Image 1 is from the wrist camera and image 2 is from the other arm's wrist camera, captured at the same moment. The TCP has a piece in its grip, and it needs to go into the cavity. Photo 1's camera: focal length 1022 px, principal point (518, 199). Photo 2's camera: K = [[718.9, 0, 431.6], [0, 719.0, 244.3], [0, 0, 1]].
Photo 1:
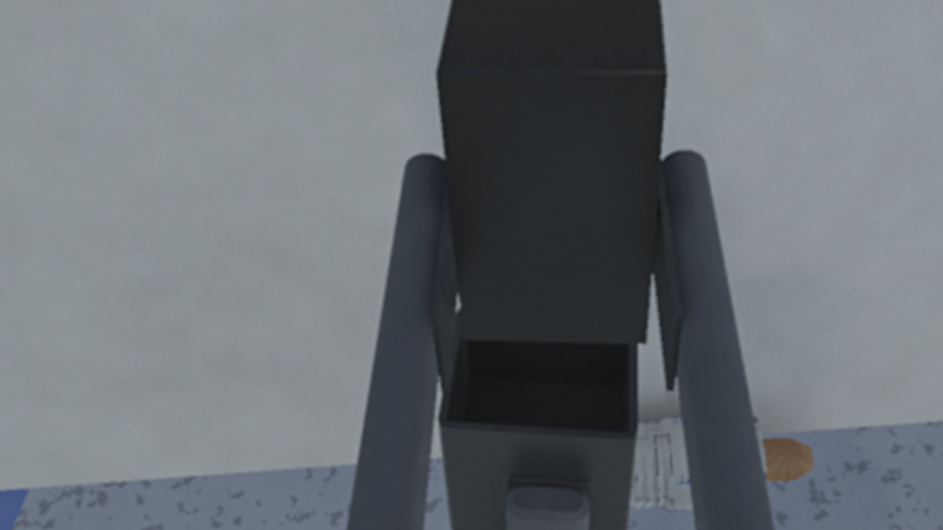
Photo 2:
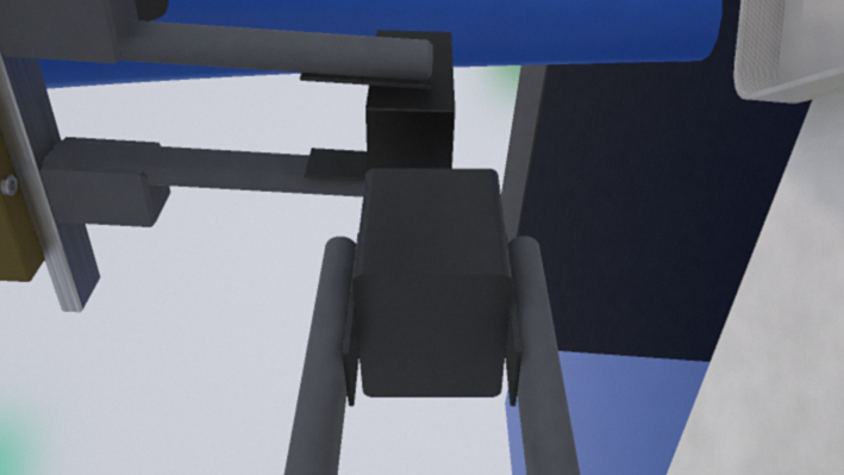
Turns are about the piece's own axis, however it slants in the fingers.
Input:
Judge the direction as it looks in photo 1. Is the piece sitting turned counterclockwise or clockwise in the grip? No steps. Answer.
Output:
Clockwise
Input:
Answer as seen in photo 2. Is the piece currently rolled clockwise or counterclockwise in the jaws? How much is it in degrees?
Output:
Counterclockwise, 2°
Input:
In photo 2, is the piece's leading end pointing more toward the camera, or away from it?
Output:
Toward
